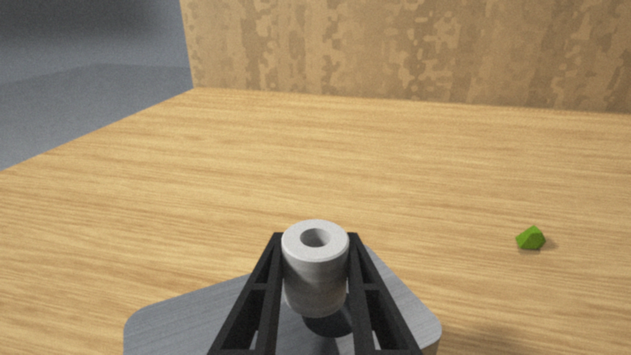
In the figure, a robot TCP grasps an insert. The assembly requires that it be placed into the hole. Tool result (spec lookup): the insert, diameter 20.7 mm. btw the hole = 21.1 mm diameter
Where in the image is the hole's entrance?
(331, 311)
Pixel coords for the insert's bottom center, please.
(315, 292)
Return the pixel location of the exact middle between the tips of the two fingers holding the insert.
(315, 246)
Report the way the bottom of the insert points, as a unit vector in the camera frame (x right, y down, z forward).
[0.00, 0.89, 0.46]
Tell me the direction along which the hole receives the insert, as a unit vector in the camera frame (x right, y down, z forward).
[0.00, 0.89, 0.46]
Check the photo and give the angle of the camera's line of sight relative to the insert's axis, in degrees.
44°
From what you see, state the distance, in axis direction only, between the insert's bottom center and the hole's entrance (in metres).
0.0091 m
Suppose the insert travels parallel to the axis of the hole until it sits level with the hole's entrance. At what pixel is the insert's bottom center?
(315, 311)
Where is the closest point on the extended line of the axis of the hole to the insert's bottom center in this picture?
(332, 292)
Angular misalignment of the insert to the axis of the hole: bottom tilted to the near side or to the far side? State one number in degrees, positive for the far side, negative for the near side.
0
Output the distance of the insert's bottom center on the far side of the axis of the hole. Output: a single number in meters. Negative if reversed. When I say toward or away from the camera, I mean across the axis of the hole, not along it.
-0.0002
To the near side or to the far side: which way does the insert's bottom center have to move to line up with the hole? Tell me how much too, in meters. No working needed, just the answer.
Far side, 0.0002 m
